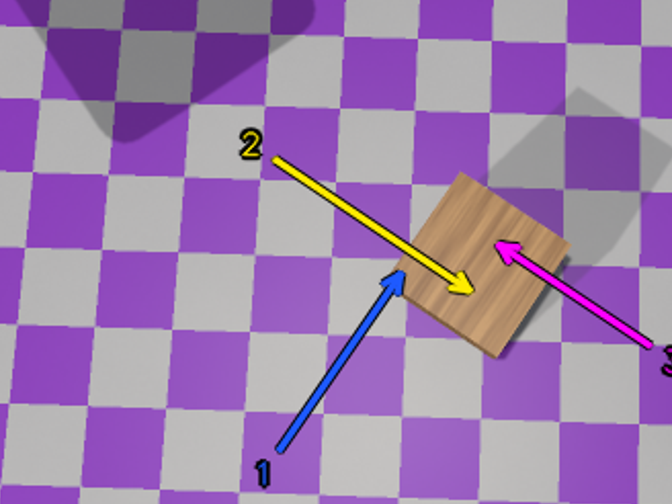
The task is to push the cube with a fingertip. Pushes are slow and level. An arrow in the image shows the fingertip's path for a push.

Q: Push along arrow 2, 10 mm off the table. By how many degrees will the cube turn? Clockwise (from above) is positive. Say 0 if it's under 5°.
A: -42
